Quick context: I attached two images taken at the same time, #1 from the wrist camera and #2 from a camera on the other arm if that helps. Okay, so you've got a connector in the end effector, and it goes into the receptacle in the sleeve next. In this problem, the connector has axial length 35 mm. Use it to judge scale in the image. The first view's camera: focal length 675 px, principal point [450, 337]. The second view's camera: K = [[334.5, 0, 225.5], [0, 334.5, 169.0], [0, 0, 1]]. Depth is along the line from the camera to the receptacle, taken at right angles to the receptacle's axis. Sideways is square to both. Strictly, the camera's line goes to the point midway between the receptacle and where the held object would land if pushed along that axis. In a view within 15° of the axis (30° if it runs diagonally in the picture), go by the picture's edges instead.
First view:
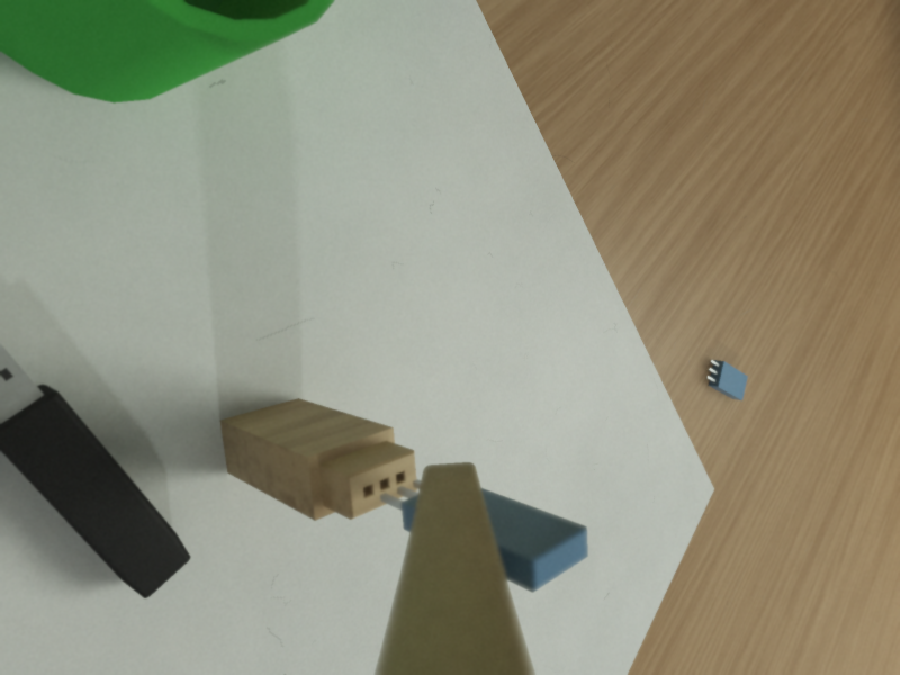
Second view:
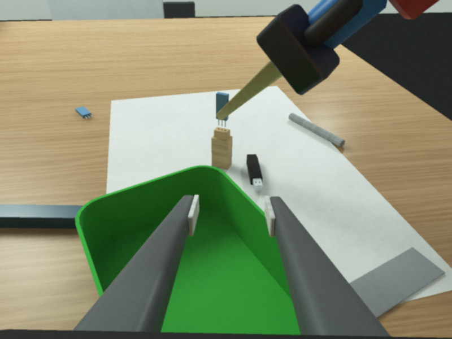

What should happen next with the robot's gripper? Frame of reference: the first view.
It's lined up and straight, so slide it straight in.

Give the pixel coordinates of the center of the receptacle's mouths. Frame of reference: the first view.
[384, 484]

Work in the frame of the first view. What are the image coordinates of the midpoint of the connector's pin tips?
[399, 489]

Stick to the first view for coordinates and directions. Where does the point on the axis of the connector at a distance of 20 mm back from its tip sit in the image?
[483, 525]

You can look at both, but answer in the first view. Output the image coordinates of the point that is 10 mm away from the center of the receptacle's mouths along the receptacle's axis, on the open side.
[422, 499]

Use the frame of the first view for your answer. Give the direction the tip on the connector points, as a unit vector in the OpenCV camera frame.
[-0.67, -0.10, 0.73]

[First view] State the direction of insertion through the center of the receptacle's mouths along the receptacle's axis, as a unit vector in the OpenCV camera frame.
[-0.68, -0.09, 0.73]

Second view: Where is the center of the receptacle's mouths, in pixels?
[222, 129]

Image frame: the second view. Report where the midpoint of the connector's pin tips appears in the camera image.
[221, 126]

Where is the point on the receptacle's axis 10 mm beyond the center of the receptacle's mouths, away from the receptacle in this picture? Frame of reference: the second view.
[222, 120]

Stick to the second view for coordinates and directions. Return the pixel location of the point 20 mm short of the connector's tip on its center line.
[222, 107]

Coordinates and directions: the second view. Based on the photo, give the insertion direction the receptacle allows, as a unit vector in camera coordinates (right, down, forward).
[-0.01, 0.81, 0.59]

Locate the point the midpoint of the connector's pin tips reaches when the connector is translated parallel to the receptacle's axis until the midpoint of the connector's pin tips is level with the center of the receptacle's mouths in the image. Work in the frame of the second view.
[221, 129]

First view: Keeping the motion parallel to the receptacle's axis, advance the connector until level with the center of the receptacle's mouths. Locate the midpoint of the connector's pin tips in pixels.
[385, 483]
